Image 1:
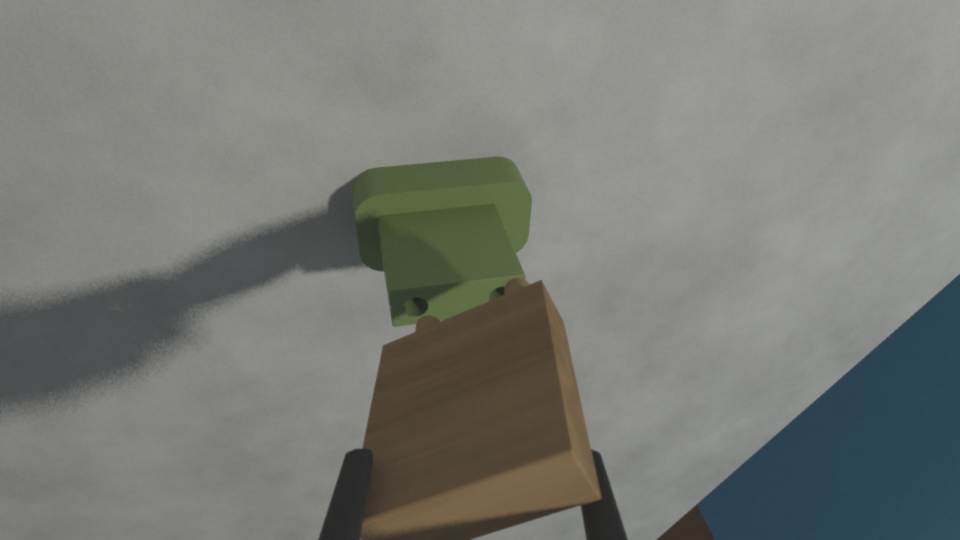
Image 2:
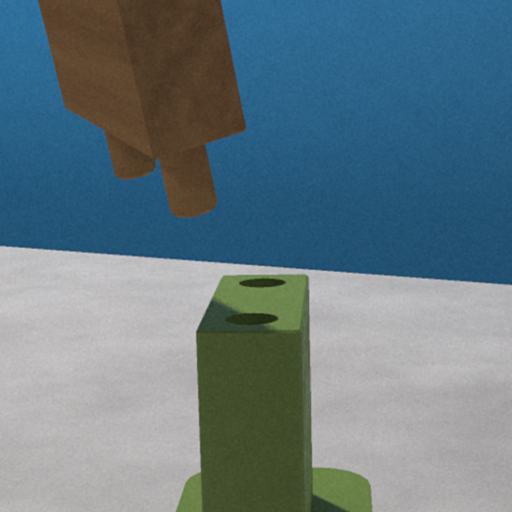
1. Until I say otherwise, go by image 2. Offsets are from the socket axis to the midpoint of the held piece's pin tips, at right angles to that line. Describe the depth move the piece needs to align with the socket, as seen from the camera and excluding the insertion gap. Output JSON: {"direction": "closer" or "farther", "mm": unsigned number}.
{"direction": "closer", "mm": 2}

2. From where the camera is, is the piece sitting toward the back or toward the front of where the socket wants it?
back

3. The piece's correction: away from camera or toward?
Toward the camera.

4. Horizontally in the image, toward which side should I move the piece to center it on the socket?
The right.

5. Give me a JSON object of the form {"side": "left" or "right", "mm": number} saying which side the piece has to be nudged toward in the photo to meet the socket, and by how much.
{"side": "right", "mm": 15}

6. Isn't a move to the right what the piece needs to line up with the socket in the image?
Yes

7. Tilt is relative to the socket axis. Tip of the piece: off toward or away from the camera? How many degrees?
Away, 11°

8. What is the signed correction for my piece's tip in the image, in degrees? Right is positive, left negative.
-10°

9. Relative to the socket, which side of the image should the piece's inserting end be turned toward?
Left

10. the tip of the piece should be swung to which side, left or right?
left
